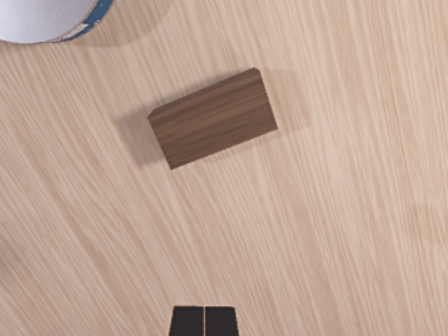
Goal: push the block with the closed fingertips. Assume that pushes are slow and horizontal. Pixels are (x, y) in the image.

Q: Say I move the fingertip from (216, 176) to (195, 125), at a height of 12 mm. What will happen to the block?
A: It slides, and turns clockwise by about 30° (seen from above).

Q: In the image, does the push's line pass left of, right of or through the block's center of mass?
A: Left of it

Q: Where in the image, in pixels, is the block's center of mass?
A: (212, 118)

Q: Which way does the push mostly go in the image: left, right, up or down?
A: up
